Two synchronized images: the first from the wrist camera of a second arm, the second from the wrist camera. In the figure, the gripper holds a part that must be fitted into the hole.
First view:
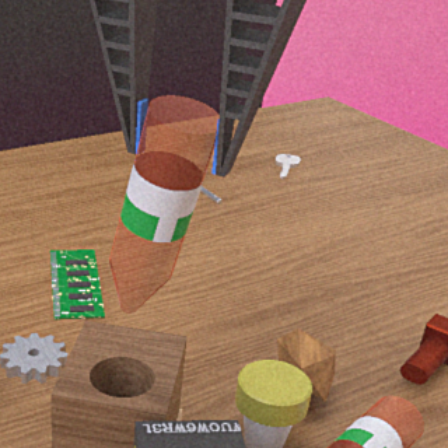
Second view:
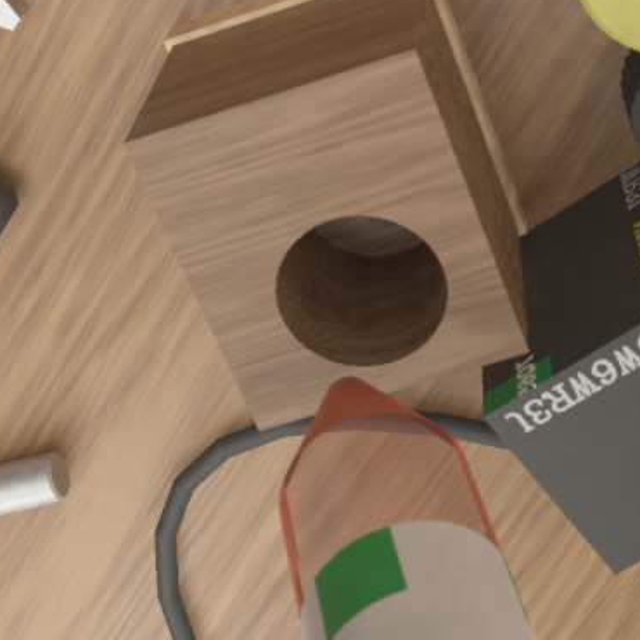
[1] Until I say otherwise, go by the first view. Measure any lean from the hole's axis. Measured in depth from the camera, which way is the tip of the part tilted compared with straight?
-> Away from the camera
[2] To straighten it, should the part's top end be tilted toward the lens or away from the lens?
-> Away from the lens, 8 degrees.
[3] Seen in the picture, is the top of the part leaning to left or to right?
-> right
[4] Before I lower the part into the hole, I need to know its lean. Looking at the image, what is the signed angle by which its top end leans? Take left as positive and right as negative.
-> -10°
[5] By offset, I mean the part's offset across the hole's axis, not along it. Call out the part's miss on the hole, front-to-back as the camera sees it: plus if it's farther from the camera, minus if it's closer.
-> +2.2 mm
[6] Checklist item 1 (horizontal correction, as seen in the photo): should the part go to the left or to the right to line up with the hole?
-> Left
